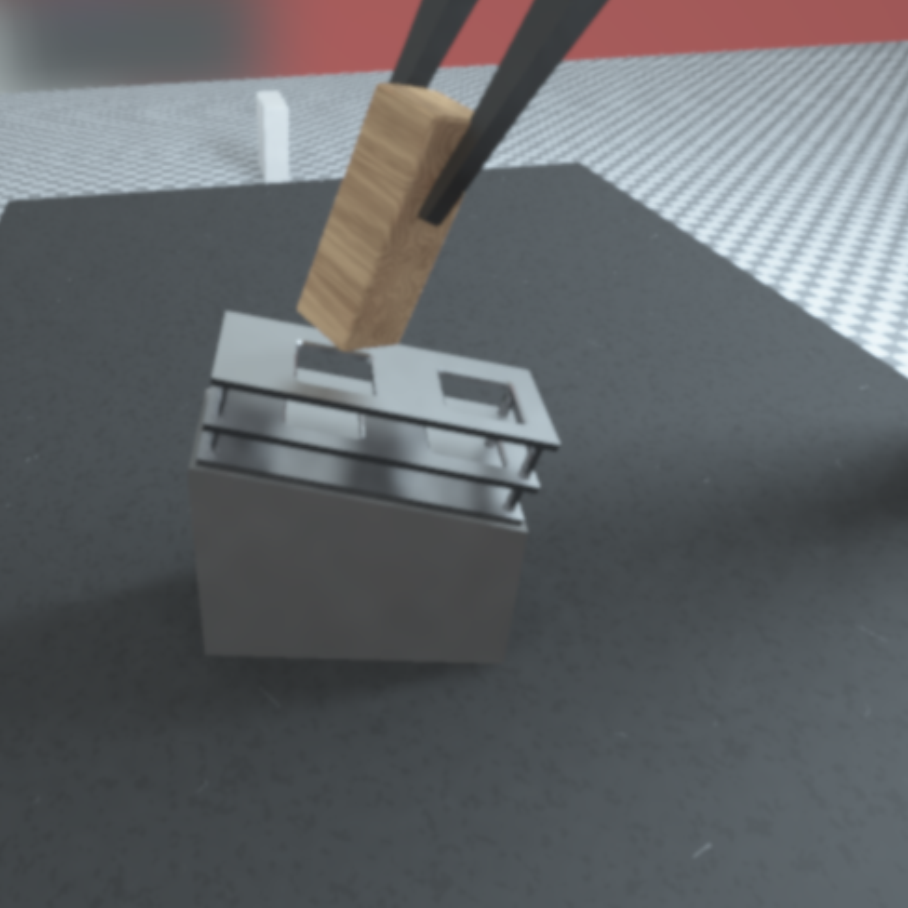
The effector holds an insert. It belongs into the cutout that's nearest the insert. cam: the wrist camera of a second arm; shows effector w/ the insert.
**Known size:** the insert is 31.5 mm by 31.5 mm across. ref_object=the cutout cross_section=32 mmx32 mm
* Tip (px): (346, 328)
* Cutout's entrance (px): (336, 366)
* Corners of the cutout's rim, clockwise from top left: (298, 340), (372, 354), (376, 395), (296, 379)
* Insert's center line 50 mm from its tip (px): (392, 211)
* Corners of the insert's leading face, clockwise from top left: (297, 310), (351, 306), (396, 345), (341, 351)
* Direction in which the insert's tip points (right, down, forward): [-0.28, 0.80, 0.53]
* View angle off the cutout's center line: 61 deg
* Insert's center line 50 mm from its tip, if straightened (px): (380, 208)
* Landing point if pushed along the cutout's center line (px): (336, 366)
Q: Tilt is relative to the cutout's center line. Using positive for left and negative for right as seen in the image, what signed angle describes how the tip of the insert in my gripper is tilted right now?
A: 6°
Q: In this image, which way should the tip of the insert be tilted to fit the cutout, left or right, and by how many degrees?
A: Right, 6 degrees
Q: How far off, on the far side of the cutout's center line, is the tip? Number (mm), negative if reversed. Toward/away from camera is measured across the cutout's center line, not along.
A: 0.2
